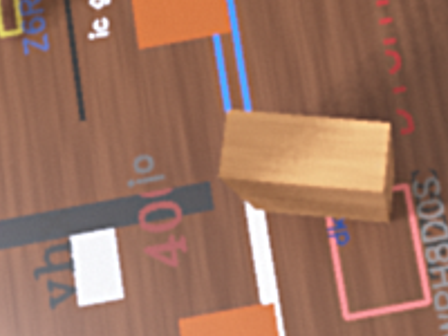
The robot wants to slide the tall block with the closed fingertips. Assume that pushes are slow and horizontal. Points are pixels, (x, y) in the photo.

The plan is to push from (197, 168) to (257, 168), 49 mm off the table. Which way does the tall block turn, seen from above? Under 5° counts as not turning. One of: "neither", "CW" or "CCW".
neither
